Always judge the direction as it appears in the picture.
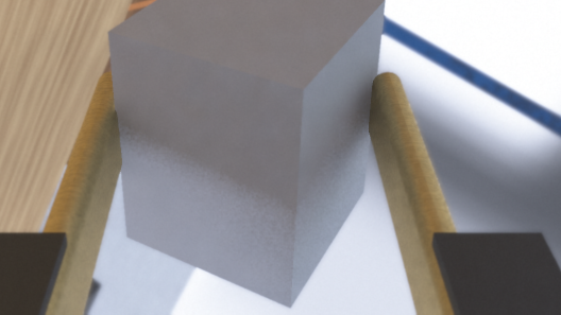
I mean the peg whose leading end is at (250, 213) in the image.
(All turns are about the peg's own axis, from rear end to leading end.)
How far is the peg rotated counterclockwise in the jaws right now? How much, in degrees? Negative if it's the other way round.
-29
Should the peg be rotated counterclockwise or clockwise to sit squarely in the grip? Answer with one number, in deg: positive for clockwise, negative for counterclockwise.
-29
